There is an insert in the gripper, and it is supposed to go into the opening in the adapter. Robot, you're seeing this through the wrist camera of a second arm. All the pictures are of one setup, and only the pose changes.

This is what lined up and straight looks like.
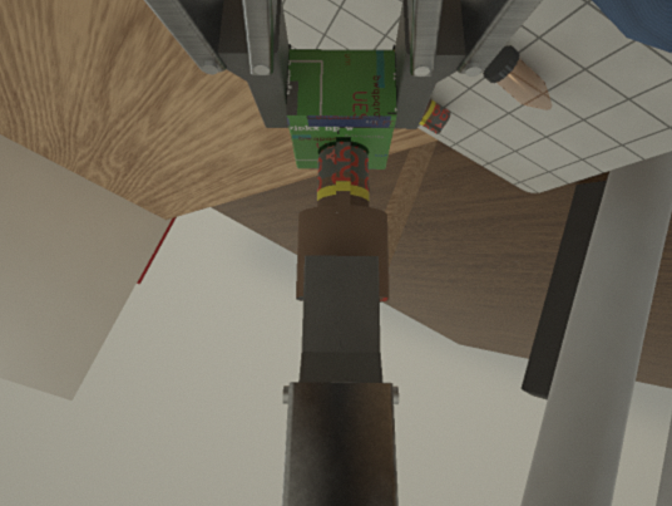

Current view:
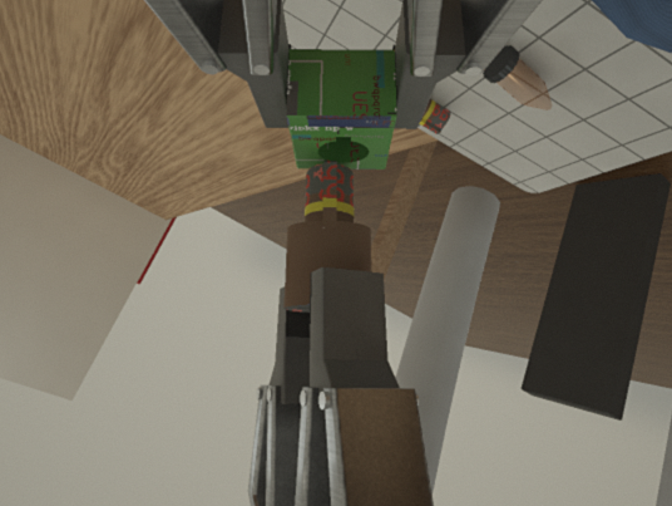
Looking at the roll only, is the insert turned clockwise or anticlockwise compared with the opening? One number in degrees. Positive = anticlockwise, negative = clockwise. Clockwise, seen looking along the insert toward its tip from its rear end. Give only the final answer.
-2
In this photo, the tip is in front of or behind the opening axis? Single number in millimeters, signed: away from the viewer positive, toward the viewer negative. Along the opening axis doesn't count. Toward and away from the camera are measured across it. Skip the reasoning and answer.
12.1
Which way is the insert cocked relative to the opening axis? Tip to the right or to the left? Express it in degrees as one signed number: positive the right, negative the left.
0
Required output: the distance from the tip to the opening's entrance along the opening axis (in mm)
3.1 mm

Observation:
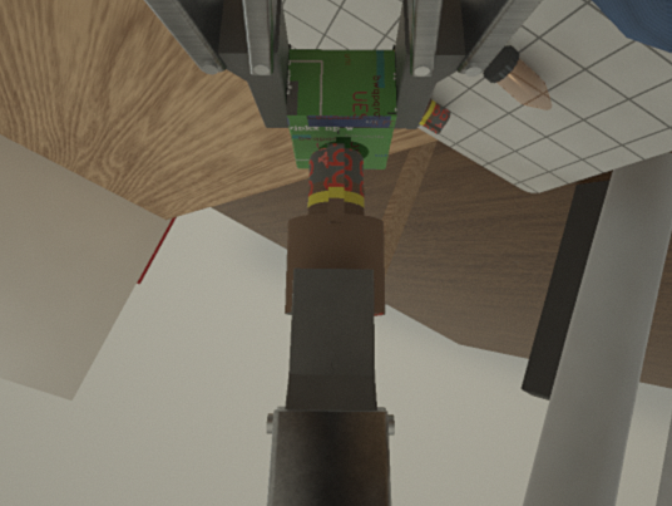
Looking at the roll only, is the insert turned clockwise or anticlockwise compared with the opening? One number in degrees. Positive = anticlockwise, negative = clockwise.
-1
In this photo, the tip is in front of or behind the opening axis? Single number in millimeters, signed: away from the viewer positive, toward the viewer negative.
-11.7
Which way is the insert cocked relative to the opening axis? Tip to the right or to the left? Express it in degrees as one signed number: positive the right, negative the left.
0
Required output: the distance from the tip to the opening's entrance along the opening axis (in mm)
7.7 mm

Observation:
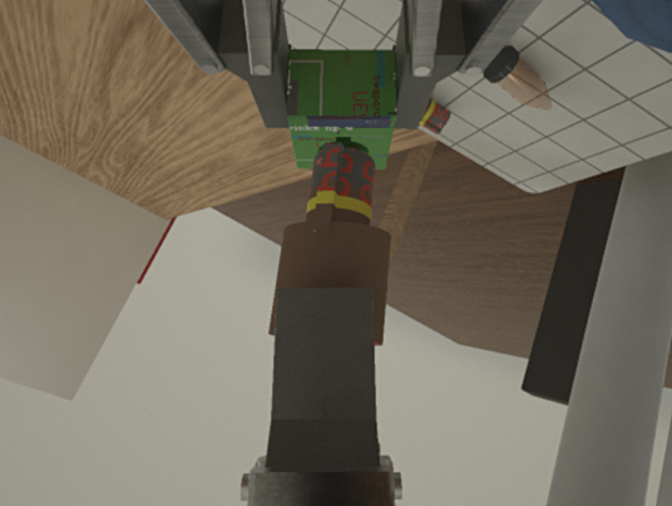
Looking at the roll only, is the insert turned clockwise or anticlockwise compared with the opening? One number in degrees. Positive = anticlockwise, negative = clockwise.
18
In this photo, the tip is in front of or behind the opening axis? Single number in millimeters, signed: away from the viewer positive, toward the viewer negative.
-30.2
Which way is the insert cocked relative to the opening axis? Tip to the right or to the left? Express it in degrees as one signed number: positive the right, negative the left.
6
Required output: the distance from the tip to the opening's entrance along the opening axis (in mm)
17.2 mm

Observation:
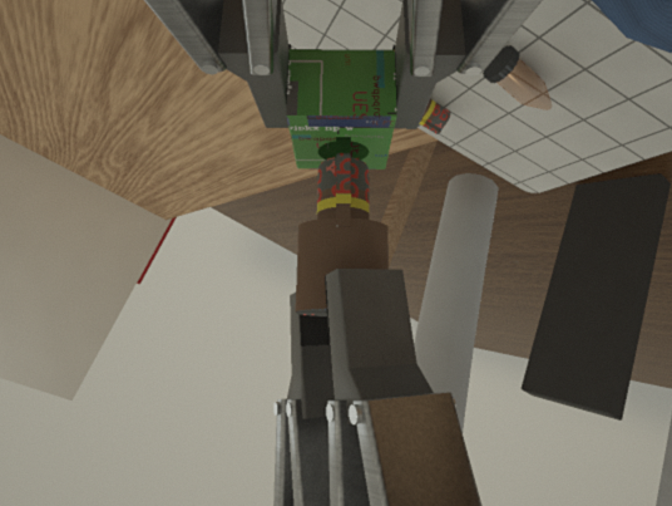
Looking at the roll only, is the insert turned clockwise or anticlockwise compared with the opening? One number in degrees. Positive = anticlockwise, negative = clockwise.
0
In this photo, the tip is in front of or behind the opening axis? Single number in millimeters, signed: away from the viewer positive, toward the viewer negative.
0.0
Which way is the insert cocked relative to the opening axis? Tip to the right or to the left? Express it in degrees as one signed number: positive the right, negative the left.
0
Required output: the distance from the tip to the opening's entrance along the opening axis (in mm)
6.0 mm

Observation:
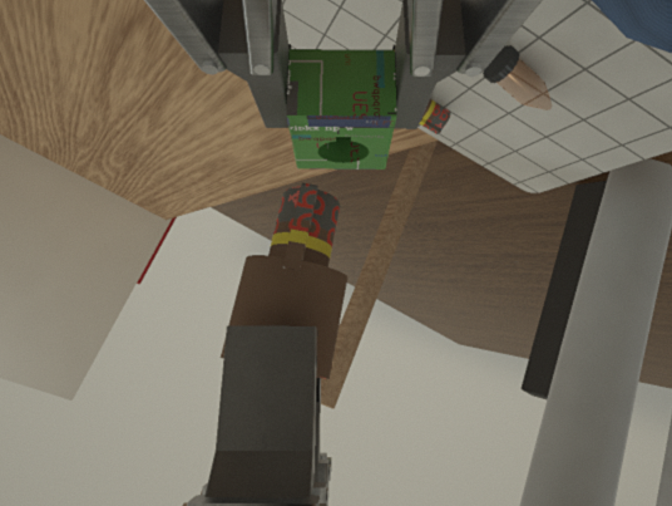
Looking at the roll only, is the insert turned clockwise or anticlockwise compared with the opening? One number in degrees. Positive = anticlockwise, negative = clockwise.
0
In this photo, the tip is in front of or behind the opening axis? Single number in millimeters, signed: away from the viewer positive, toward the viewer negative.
-18.1
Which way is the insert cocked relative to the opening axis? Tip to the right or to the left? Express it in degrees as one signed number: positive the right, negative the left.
10
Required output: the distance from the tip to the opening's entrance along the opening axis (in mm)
24.9 mm
